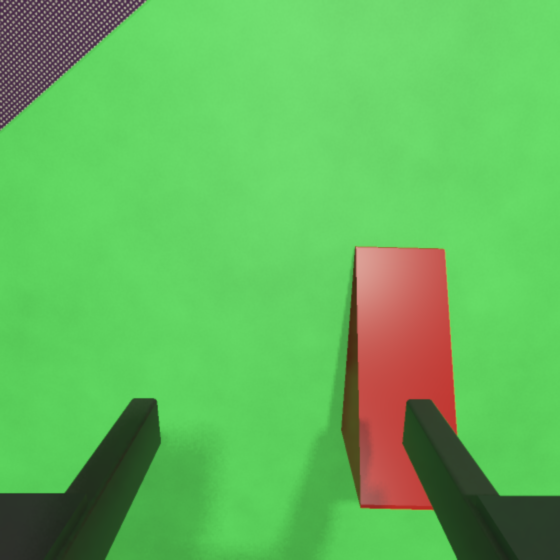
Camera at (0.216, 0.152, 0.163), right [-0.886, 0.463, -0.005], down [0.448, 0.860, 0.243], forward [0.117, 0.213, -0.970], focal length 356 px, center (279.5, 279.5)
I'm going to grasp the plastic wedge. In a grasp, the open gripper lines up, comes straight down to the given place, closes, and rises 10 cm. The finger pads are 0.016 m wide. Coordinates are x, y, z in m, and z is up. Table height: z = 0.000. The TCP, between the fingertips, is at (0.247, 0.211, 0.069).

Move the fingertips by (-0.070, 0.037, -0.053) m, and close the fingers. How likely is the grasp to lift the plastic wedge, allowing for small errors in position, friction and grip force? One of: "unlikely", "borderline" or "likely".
unlikely

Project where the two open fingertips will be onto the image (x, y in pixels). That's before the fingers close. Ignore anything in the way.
(377, 346) and (542, 346)

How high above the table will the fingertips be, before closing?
0.016 m
